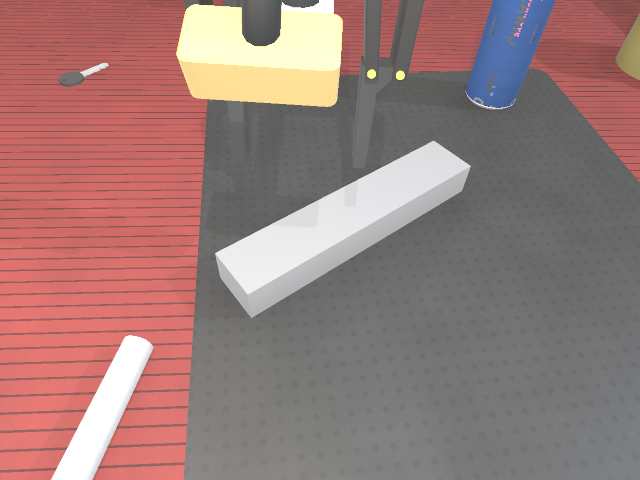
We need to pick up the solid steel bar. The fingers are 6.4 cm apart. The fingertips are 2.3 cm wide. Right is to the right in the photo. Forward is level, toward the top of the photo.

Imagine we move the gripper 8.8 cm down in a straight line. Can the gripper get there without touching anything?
No.
